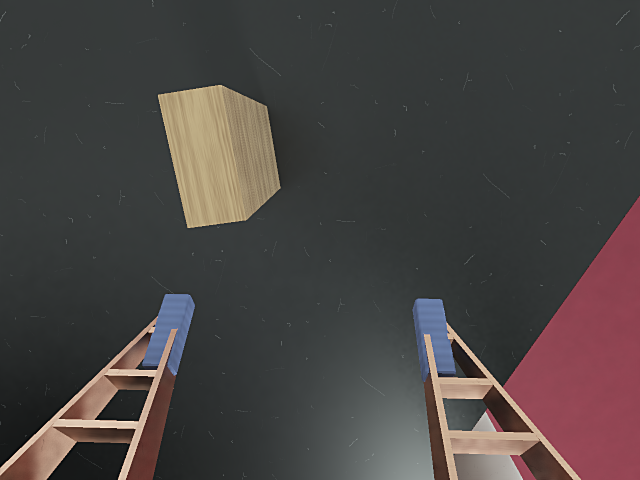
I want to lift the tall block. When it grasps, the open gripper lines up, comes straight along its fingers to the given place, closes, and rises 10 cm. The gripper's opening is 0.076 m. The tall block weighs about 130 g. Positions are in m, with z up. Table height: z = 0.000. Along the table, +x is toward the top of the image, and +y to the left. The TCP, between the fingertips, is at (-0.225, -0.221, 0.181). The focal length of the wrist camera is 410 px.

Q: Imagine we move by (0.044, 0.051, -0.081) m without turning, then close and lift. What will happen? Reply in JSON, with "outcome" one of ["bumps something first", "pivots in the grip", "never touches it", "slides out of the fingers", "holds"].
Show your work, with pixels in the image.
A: Open fingertips: (141, 158) and (288, 159)
Their height above the table: 0.100 m
Way in: clear.
The fingers overlap it by 0.033 m from their tips.
Width at the pads: 0.030 m
Once gripped, the pads press on it head-on.
Weight: about 130 g
Center of mass: (235, 154)
The pads can hold that.
Answer: {"outcome": "holds"}
